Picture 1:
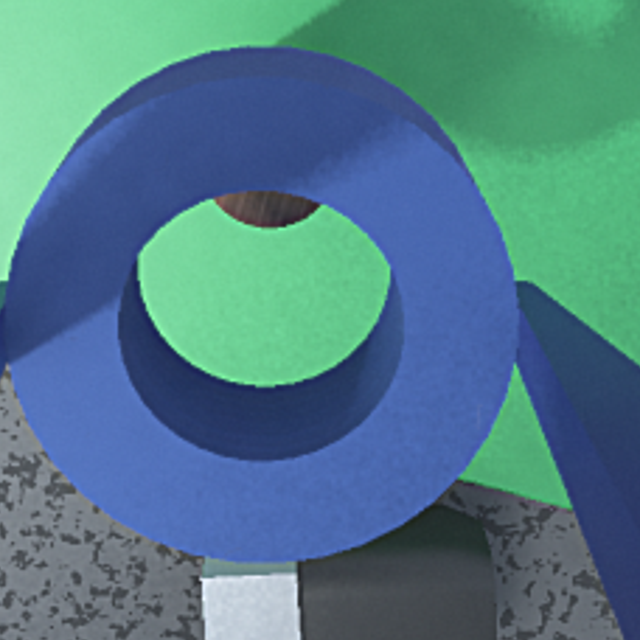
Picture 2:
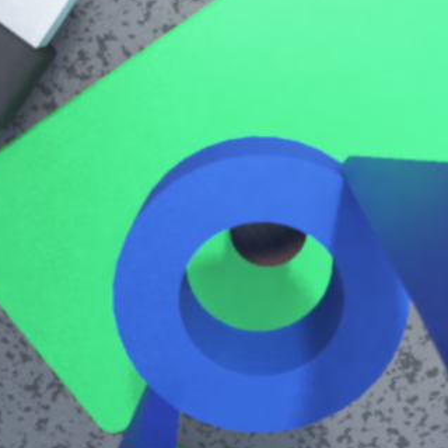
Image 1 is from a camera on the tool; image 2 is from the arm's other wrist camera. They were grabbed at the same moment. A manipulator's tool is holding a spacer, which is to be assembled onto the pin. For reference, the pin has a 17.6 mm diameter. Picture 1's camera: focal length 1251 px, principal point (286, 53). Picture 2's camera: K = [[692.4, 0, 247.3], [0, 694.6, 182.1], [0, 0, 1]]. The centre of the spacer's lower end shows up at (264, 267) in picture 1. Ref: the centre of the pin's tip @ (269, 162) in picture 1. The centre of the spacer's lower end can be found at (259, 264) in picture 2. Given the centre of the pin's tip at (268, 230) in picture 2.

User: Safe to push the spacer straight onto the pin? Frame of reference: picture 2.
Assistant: Yes. It's lined up and straight, so push it straight on.
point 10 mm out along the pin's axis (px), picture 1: (268, 184)
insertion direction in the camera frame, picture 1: [0.00, -0.18, 0.98]
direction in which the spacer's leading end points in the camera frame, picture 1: [0.00, -0.18, 0.98]
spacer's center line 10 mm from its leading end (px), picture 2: (260, 285)
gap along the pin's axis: 27.7 mm
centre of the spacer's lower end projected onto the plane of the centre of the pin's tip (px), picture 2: (256, 218)
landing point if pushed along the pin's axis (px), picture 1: (268, 192)

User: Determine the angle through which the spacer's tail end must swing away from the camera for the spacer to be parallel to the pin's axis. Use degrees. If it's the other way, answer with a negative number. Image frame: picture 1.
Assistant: 0

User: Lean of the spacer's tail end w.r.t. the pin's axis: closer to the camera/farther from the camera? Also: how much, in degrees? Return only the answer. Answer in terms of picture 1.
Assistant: 0°
